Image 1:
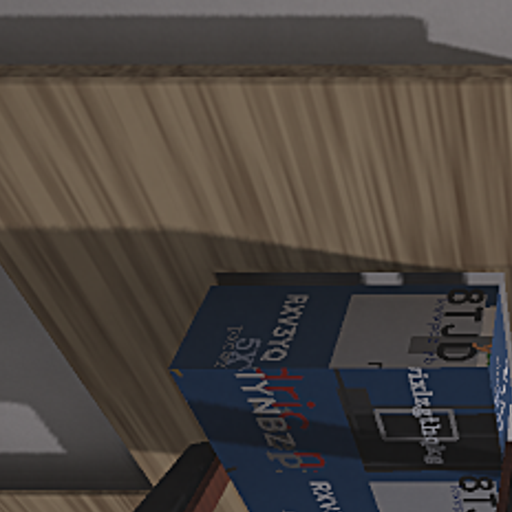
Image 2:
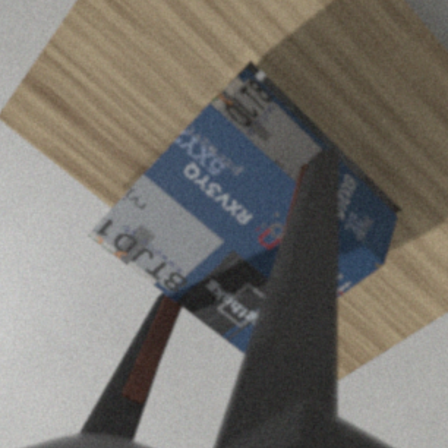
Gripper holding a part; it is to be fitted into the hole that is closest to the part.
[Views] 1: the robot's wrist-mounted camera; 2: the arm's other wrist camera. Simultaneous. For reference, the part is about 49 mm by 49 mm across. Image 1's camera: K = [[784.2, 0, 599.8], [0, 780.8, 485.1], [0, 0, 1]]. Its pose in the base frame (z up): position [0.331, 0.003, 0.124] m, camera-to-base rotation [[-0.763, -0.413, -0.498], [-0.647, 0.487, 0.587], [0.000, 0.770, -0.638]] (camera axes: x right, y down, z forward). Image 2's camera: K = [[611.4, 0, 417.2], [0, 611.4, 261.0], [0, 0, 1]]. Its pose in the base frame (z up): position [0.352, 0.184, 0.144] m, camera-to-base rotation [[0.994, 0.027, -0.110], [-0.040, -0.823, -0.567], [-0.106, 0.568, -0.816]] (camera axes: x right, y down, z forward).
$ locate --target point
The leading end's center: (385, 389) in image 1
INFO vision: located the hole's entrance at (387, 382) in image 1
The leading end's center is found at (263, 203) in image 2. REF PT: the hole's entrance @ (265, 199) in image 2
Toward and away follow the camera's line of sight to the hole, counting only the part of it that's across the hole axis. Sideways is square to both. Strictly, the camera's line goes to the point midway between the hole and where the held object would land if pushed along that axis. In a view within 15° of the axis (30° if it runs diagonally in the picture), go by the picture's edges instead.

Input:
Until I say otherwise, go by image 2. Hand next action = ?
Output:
It's lined up and straight, so push it straight in.

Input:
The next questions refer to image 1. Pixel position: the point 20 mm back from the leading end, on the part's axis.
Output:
(366, 467)

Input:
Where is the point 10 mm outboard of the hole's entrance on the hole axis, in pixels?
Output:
(378, 419)

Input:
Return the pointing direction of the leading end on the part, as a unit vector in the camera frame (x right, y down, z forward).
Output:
[-0.01, -0.77, 0.64]

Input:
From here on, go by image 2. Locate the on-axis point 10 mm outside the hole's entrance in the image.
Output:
(252, 219)

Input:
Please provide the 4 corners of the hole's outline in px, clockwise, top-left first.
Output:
(249, 61), (402, 212), (278, 306), (132, 187)

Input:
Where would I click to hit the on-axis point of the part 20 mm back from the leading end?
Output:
(235, 247)

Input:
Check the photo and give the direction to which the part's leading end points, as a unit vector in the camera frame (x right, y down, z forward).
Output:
[0.11, -0.57, 0.81]

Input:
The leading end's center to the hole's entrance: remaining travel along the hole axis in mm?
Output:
2 mm

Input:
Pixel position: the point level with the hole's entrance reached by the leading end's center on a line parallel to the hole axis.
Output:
(265, 199)

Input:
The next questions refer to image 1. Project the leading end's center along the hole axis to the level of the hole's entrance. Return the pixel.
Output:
(387, 382)

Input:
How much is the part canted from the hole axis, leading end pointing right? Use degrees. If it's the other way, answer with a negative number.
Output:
-0.4
